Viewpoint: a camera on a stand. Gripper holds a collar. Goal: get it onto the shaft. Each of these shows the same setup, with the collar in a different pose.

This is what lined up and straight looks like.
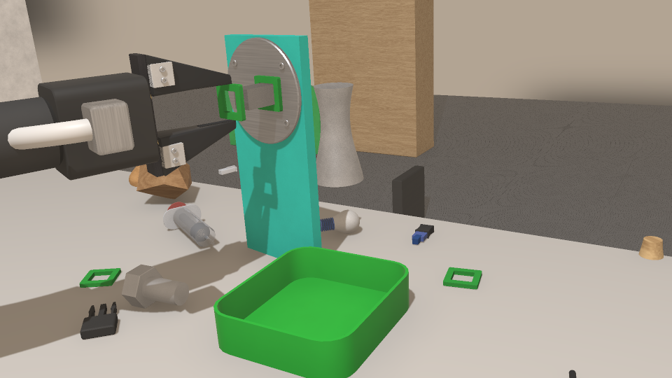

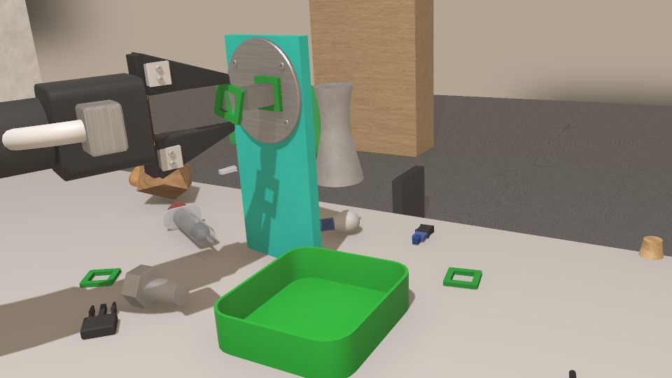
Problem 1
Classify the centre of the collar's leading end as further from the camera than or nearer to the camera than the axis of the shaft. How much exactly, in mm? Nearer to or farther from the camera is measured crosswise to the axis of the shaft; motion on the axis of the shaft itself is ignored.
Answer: Nearer, 1.9 mm

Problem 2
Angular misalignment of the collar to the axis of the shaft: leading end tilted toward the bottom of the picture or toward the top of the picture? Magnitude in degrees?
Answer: Down, 2°

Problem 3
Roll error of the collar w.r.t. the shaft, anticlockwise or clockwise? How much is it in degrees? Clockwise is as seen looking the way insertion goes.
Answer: Clockwise, 15°

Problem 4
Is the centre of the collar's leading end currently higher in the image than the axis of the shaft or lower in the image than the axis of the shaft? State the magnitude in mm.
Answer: Lower, 0.4 mm

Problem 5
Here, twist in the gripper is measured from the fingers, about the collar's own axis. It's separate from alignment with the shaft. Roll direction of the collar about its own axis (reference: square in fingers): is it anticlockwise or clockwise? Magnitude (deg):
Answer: Clockwise, 15°

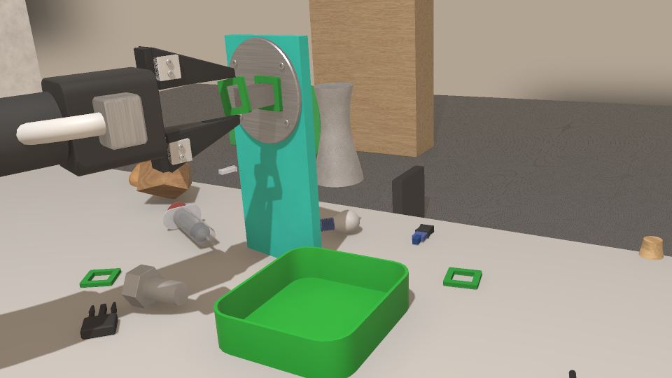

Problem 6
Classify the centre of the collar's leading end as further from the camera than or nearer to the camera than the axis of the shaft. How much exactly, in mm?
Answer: Nearer, 4.6 mm

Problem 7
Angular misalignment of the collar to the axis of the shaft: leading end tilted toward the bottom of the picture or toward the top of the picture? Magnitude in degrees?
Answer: Up, 1°

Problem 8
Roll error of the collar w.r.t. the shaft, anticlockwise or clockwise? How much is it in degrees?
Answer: Anticlockwise, 11°

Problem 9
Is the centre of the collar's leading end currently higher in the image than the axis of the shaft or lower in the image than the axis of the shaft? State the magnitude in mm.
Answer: Higher, 3.4 mm

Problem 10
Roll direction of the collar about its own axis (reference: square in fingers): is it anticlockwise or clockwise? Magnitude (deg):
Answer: Anticlockwise, 11°
